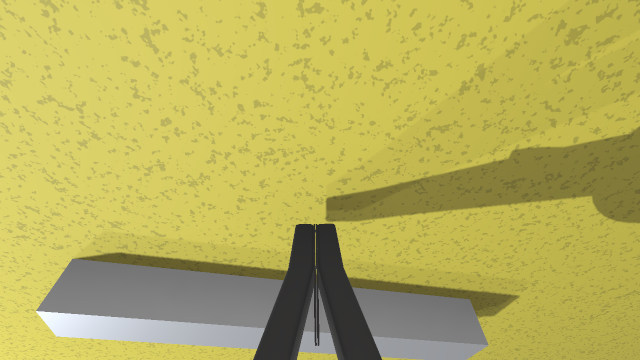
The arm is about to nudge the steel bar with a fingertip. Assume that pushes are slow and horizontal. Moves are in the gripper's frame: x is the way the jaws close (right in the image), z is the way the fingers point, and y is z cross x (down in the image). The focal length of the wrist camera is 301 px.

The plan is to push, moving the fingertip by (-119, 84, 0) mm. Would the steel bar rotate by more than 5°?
Yes.
